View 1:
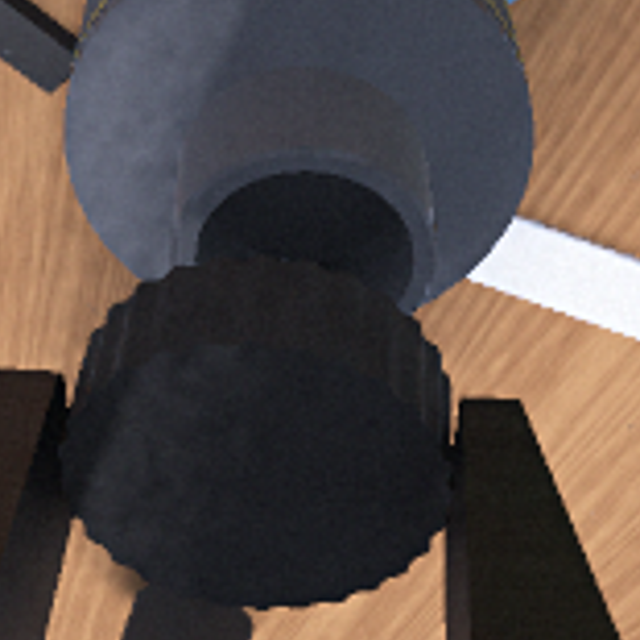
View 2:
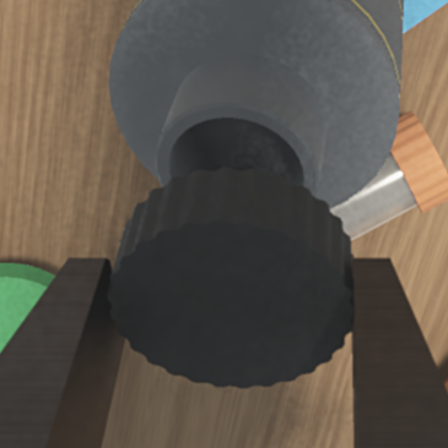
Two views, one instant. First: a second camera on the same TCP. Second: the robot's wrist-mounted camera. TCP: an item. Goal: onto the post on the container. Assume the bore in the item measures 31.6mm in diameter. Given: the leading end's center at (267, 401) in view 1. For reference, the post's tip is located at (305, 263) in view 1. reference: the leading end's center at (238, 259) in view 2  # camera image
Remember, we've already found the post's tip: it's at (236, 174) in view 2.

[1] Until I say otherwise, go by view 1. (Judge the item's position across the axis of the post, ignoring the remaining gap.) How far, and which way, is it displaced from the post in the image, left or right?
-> 4.1 mm left
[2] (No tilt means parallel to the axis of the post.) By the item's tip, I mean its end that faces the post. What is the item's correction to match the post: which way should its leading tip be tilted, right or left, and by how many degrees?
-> Left, 4 degrees
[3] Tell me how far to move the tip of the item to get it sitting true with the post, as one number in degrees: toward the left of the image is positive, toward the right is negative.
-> 4°
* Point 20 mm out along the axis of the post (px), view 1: (308, 386)
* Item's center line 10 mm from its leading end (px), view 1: (258, 475)
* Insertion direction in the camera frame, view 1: [-0.08, -0.69, 0.72]
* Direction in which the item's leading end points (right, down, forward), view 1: [0.00, -0.69, 0.72]
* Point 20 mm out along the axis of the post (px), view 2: (216, 249)
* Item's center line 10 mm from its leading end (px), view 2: (233, 304)
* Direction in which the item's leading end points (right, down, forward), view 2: [0.00, -0.69, 0.72]
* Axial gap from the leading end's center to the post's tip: 22.1 mm
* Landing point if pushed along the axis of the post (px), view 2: (258, 175)
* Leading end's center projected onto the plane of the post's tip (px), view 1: (269, 263)
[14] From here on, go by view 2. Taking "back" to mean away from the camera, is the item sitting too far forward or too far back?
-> too far forward
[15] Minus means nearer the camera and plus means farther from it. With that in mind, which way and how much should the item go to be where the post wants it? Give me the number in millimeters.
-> +1.2 mm
